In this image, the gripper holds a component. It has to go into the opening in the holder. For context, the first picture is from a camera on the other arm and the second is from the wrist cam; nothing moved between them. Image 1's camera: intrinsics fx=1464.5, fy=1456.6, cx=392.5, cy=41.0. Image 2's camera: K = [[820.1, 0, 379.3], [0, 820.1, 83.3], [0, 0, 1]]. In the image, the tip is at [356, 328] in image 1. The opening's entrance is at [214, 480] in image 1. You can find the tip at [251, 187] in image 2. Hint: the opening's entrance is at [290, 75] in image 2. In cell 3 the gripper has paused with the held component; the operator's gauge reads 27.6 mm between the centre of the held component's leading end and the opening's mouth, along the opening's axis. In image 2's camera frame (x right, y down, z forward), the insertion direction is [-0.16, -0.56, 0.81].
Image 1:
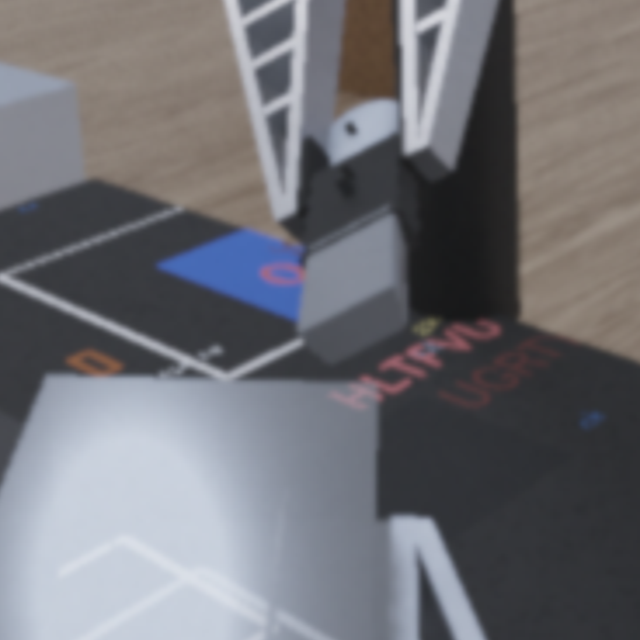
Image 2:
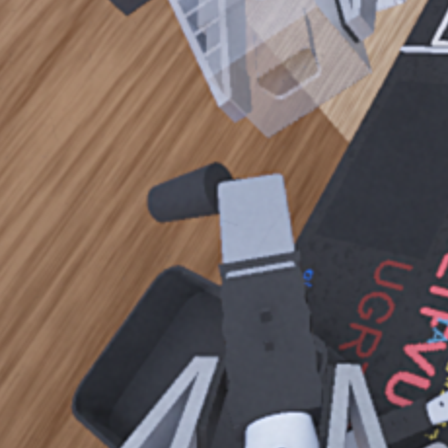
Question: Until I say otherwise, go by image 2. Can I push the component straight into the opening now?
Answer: No. Tilt the component's tail end 2° left and 3° toward the camera, pivoting on its tip. Twist it 31° counterclockwise, as seen from its tail end. Move the component 10 mm right and 7 mm toward the camera. Then slide it straight in.

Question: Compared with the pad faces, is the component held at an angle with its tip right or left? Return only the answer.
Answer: Left
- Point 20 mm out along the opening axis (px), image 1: [237, 361]
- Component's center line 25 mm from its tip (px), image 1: [360, 237]
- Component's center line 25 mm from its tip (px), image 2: [263, 290]
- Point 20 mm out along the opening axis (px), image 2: [298, 131]
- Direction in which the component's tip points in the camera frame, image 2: [-0.20, -0.60, 0.77]
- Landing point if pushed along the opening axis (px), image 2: [247, 105]
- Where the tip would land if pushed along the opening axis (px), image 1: [348, 486]

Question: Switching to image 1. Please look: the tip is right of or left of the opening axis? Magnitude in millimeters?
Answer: 12 mm right

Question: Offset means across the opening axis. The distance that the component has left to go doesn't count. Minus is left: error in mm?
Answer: 12 mm
